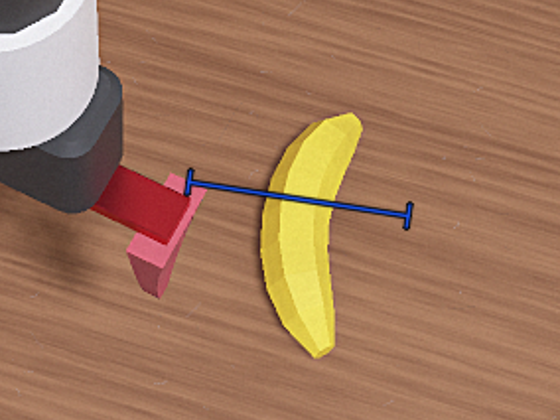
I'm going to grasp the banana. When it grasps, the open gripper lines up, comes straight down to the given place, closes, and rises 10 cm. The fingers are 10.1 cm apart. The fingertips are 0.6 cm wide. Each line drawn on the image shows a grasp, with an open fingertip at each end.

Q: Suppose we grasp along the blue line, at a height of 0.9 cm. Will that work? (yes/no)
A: yes
